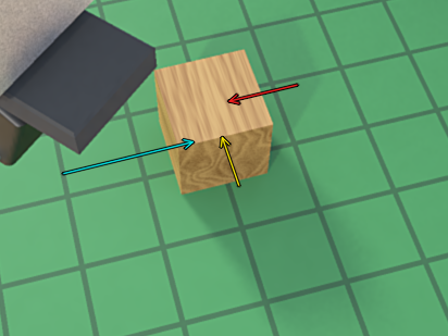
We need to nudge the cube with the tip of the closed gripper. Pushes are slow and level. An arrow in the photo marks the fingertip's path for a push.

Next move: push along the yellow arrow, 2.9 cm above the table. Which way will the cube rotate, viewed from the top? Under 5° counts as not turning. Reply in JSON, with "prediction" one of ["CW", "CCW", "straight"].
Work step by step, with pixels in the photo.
The push goes from (239, 185) to (222, 137).
In the photo, it goes mostly up.
The center of mass is at (212, 123). Projected to the push's height, it's at (212, 108).
The push's line passes through the center of mass.
Pushing up, through the center of mass, slides it with almost no turn.
Answer: {"prediction": "straight"}
